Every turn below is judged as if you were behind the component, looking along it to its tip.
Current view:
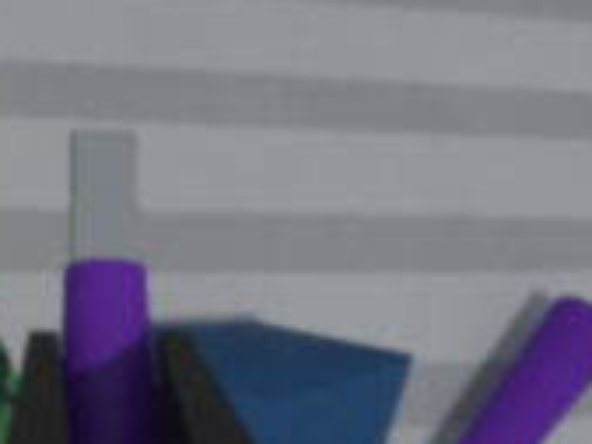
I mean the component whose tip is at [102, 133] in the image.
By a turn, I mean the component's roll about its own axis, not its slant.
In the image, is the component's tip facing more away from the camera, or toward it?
away
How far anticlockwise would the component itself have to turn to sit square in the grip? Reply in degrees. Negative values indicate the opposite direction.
0
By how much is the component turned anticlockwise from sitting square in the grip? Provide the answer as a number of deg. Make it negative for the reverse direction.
0
